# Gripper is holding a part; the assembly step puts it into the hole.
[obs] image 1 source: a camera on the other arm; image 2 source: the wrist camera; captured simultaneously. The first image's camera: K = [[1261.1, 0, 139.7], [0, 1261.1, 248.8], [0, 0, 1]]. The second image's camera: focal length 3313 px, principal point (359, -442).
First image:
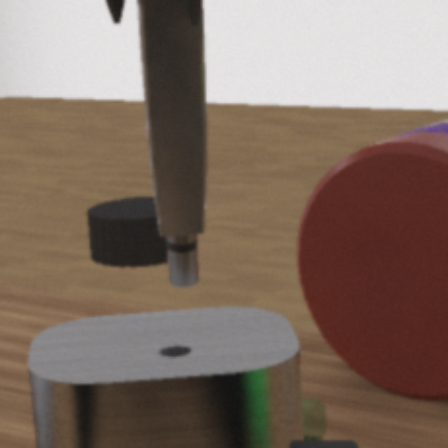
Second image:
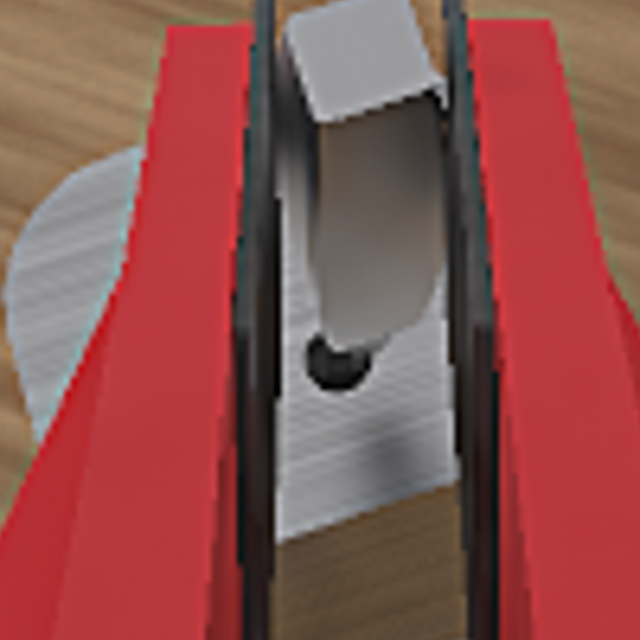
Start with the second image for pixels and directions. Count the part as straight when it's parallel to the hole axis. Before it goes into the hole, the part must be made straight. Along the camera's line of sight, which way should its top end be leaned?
Away from the camera
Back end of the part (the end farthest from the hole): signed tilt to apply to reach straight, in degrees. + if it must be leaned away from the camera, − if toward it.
11°
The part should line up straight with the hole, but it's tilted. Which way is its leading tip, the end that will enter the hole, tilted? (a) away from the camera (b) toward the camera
a
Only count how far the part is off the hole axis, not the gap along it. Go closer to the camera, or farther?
Farther.
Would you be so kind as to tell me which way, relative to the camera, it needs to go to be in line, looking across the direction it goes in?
Away from the camera
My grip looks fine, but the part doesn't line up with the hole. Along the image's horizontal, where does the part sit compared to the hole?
To the right of it.
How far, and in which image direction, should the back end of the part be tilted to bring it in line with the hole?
2° to the left
